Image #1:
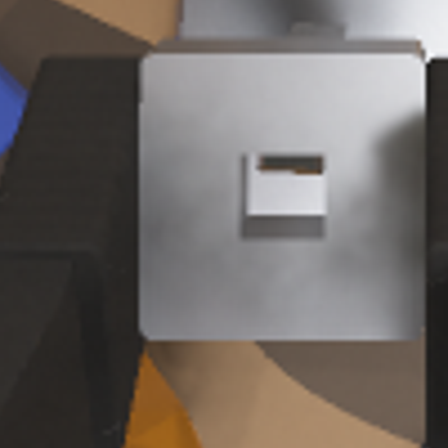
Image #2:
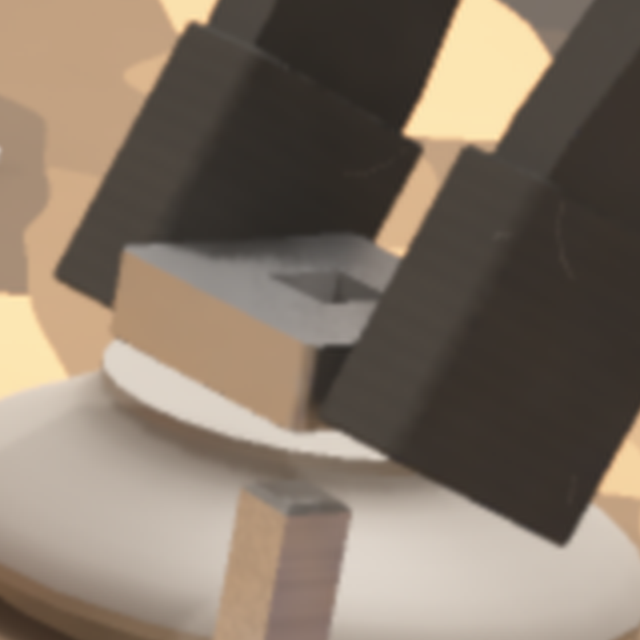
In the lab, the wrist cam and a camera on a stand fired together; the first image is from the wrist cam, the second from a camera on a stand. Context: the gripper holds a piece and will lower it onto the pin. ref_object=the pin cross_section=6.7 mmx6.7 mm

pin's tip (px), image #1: [291, 141]
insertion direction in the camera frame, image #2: [-0.12, 0.94, 0.32]
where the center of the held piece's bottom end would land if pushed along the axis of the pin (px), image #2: [295, 489]
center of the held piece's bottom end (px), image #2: [316, 374]
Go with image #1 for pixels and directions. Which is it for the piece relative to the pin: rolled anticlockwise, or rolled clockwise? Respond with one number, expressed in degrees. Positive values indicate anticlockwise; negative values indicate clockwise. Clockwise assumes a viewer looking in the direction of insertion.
4
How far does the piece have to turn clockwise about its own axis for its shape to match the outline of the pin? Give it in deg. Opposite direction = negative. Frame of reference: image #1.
4
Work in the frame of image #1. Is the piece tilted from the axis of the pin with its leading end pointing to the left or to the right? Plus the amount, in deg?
0°
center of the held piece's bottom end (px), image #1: [289, 173]
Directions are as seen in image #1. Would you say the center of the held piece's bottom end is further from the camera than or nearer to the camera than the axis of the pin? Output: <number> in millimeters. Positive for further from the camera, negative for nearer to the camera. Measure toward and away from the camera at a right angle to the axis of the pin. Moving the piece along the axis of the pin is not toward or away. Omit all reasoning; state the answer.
0.0
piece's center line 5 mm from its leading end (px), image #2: [326, 317]
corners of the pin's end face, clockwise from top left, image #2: [254, 482], [305, 479], [341, 501], [290, 504]
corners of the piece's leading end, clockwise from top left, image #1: [154, 37], [424, 37], [424, 309], [153, 309]
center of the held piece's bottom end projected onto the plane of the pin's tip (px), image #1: [297, 144]
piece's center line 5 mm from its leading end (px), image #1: [284, 188]
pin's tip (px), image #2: [297, 491]
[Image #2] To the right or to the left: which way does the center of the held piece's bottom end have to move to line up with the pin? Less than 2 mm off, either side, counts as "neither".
neither
